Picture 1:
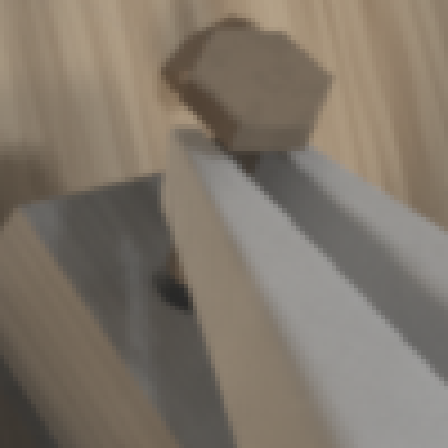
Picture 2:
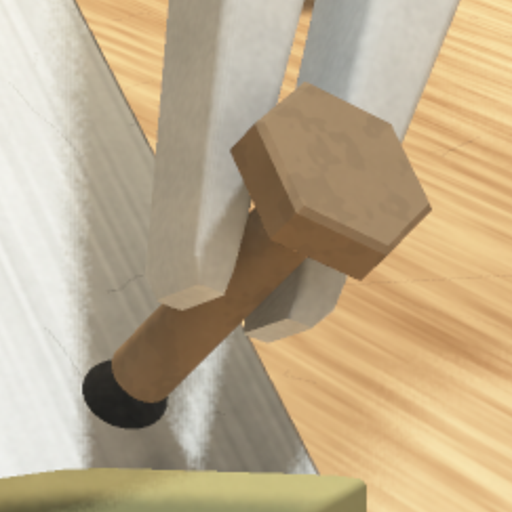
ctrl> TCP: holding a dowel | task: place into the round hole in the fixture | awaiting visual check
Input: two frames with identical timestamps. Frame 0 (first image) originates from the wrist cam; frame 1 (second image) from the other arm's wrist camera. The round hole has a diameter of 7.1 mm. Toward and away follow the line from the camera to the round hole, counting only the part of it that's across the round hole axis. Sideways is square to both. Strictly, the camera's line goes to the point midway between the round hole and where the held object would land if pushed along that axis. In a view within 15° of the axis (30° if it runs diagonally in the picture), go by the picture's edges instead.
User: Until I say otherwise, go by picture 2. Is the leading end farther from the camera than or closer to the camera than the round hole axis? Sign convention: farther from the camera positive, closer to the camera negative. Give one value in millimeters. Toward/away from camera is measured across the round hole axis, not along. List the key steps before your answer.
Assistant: Picture 2: leading end at (141, 373), round hole at (125, 393)
Picture 1: leading end at (189, 266), round hole at (179, 286)
Let g be the gap along the axis, d the offset away from picture 2's camera, and s the offset to the right in picture 2
s ≈ 0.6 mm
In picture 2 it looks 2.0 mm out along the axis: 0.63 g + 0.77 d = 2.0
In picture 1 it looks 2.5 mm out along the axis: 0.78 g - 0.56 d - 0.29 s = 2.5
Solving: g = 3.3 mm, d = -0.1 mm
Final answer: -0.1
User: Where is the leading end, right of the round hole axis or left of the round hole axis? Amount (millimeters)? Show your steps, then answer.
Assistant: Leading end at (141, 373), round hole at (125, 393)
Gap along the axis ≈ 3.3 mm
Pushed straight in, it lands at (131, 397)
Its miss has a component of 7.2 px right
Scale that way ≈ 12.39 px/mm
Offset = 7.2 / 12.39 = 0.6 mm
Final answer: right, 0.6 mm
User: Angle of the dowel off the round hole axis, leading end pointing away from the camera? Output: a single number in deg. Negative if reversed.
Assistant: -4
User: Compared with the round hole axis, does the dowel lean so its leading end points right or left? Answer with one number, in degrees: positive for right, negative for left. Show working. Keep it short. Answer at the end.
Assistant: Leading end at (141, 373)
20 mm back along its center line: (275, 237)
If it were straight, that would be at (207, 215)
The difference has a component of 72.1 px right
At about 13.33 px/mm, that's 72.1 / 13.33 = 5.4 mm
Its back end leans asin(5.4 / 20) = 16° that way, so its leading end points left
Final answer: -16
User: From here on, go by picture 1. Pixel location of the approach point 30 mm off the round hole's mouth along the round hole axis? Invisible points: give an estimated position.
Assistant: (324, 107)
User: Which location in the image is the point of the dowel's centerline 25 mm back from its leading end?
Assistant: (250, 108)
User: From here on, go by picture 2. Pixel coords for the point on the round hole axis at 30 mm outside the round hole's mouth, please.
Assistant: (224, 153)
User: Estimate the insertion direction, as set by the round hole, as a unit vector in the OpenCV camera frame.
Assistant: [-0.38, 0.64, 0.67]
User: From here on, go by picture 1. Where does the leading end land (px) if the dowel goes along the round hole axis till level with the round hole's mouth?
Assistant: (175, 284)
